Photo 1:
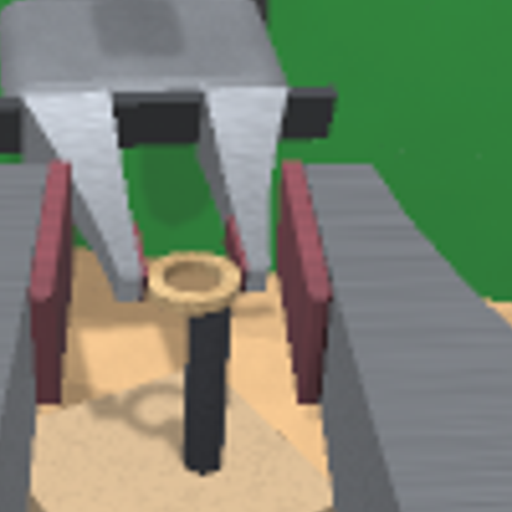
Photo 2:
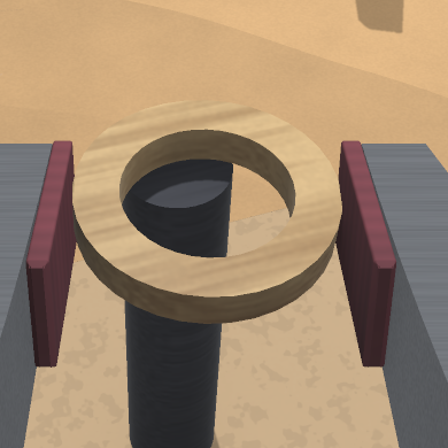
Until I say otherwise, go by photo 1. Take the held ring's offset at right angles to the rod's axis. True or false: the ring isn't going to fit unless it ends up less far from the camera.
True

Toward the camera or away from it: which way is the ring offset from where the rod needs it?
Away

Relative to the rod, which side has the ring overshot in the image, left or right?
Left

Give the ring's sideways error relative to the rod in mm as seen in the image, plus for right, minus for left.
-5 mm

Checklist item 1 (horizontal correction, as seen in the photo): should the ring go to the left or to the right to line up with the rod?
Right
